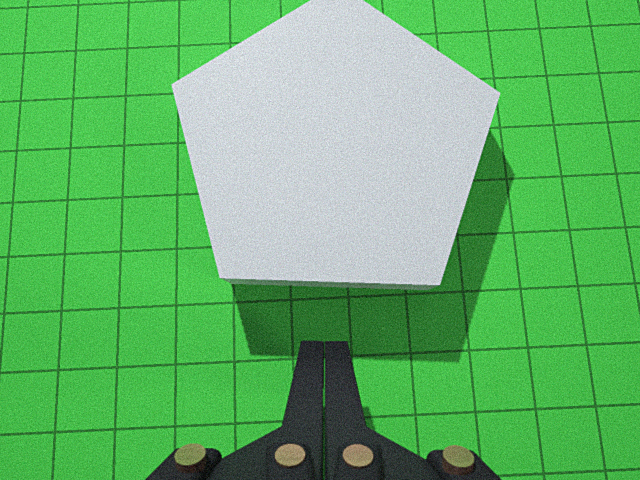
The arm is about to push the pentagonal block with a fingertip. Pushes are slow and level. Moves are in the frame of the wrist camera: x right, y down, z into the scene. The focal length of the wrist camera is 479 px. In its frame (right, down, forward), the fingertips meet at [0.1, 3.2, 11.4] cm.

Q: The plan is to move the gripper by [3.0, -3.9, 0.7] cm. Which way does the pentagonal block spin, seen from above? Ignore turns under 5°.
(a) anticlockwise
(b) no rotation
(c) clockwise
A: a
